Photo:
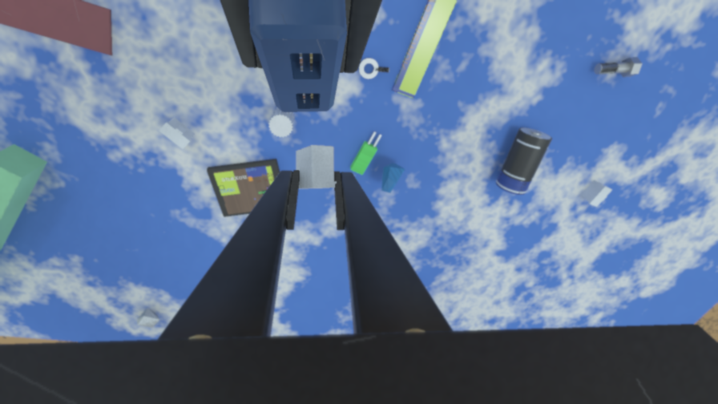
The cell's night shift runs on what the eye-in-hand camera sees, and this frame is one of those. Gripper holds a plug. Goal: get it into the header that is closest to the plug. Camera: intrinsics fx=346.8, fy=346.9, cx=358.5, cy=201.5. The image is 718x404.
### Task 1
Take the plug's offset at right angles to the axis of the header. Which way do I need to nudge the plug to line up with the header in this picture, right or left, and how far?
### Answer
Left, 1 mm

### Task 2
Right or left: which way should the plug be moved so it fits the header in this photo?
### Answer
left

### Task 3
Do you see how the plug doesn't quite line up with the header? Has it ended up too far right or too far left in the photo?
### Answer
It's ended up too far right.

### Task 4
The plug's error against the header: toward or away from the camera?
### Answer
Toward

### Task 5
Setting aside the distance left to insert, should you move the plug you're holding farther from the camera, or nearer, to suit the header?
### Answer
Farther

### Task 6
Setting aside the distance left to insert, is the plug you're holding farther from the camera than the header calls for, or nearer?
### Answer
Nearer

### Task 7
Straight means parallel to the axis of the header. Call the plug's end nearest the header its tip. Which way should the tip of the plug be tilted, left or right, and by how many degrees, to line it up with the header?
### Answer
Left, 2 degrees

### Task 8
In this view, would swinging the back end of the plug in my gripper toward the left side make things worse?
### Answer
Yes

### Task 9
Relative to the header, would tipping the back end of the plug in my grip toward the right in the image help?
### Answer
Yes

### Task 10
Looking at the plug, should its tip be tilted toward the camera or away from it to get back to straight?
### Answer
away
